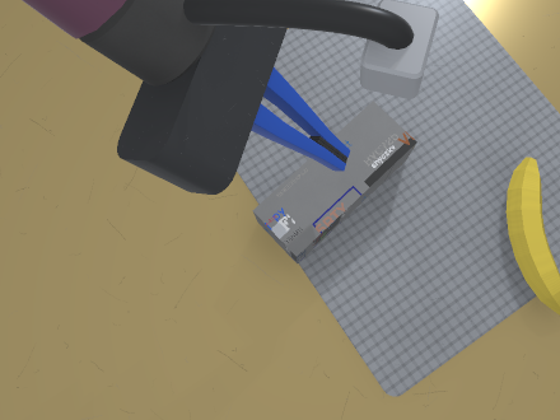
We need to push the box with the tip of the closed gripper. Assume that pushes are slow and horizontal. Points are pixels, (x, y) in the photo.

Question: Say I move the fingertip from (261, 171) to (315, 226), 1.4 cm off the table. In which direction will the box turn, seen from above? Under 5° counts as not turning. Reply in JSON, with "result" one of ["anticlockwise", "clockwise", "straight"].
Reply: {"result": "anticlockwise"}
